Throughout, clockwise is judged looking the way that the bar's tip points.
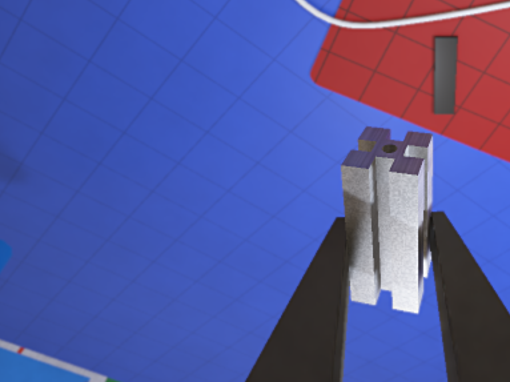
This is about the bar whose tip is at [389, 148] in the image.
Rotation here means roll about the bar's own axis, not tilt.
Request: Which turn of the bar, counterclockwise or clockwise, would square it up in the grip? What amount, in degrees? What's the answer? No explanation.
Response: clockwise, 17°
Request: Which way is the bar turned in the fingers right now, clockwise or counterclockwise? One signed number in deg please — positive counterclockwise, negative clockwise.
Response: 17
